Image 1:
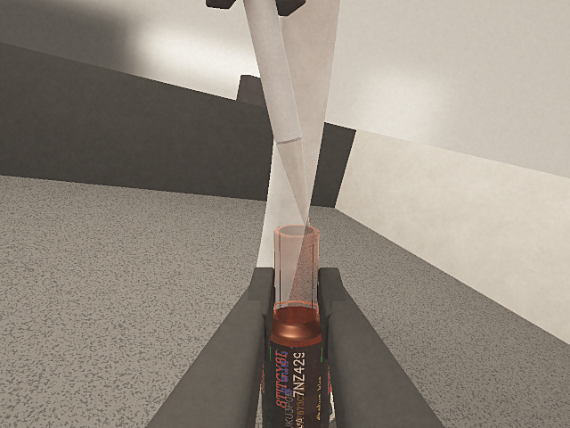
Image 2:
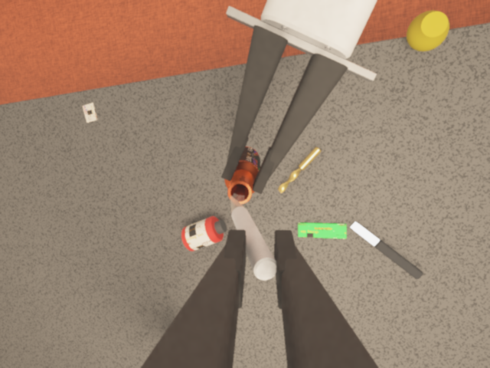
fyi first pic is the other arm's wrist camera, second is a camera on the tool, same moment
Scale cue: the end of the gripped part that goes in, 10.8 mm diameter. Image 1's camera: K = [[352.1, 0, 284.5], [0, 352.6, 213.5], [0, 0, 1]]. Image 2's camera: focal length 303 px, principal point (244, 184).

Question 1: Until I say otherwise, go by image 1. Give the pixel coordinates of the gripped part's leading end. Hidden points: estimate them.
(307, 225)

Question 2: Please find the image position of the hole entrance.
(296, 230)

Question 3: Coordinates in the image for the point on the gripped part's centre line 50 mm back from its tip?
(282, 110)

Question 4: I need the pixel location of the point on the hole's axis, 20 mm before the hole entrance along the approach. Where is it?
(296, 183)

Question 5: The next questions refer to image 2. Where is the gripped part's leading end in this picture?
(231, 197)

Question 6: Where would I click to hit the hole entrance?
(239, 192)

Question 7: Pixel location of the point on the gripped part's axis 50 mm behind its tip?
(242, 220)

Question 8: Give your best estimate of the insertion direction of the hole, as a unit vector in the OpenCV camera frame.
[0.04, -0.27, 0.96]

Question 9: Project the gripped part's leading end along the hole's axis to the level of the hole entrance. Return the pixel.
(231, 196)

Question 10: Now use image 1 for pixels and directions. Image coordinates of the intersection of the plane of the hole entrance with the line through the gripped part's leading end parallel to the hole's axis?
(307, 226)

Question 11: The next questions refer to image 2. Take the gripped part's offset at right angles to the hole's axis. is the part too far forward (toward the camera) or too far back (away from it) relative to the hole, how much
too far back, 4.9 mm

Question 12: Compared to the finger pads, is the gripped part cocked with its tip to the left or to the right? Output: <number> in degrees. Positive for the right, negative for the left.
-14

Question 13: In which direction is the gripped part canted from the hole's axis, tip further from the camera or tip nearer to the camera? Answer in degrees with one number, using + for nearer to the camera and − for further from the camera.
-3

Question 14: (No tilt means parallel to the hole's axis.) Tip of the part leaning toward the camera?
No

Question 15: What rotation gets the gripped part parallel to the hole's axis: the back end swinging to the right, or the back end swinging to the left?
Left
